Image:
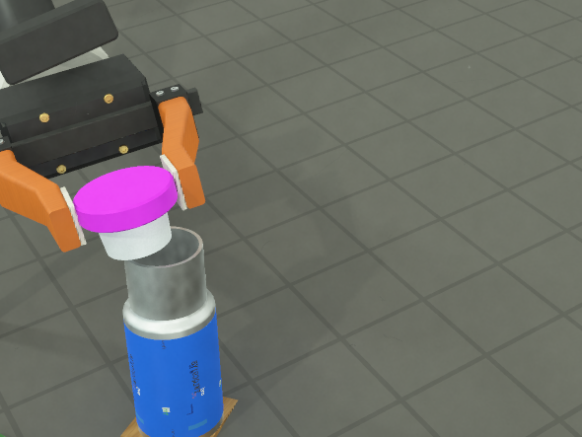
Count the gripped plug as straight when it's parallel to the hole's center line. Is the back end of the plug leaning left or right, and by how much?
Left, 9.0°
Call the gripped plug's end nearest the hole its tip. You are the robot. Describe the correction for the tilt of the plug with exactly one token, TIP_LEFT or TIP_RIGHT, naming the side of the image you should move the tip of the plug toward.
TIP_LEFT
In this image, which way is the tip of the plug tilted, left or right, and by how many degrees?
Right, 9.0 degrees
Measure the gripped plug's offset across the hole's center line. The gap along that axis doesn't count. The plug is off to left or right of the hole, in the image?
Left
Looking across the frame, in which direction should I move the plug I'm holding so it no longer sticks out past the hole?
To the right.
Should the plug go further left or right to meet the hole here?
right
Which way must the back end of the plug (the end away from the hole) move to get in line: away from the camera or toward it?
Toward it
